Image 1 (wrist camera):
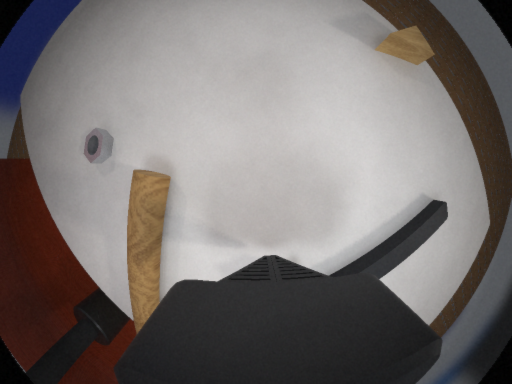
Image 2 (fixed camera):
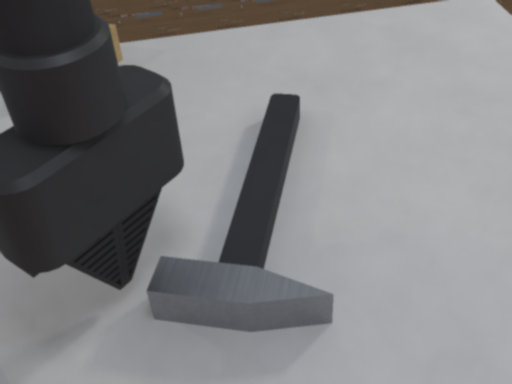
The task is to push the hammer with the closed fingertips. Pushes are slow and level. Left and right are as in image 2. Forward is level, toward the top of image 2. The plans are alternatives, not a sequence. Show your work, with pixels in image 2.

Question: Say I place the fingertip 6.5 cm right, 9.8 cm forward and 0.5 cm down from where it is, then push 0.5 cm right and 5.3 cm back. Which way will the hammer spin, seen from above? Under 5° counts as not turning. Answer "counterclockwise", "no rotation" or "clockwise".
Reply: Center of mass: (230, 280)
Path: (236, 178) to (242, 231)
Looking along the push, its line passes 1.0 cm left of the center of mass.
Pushing on the left turns it clockwise.
Answer: clockwise

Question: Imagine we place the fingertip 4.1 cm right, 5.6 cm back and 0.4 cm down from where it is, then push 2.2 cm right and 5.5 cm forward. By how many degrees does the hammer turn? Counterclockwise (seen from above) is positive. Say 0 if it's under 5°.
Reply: Center of mass: (230, 280)
Path: (185, 368) to (230, 285)
The line of the push goes through the center of mass.
That leaves almost no lever to turn it.
Answer: 0

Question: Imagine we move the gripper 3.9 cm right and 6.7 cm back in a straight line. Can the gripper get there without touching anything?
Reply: Path of the gripper's tip: (123, 283) to (177, 383)
Height above the table: 1.5 cm to 1.5 cm
After 1.9 cm, a finger hits the hammer at (150, 283).
Answer: No

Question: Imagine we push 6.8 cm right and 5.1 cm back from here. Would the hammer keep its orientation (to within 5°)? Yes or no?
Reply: Center of mass: (230, 280)
Path: (123, 283) to (234, 354)
Looking along the push, its line passes 3.9 cm right of the center of mass.
Pushing on the right turns it counterclockwise.
Answer: No
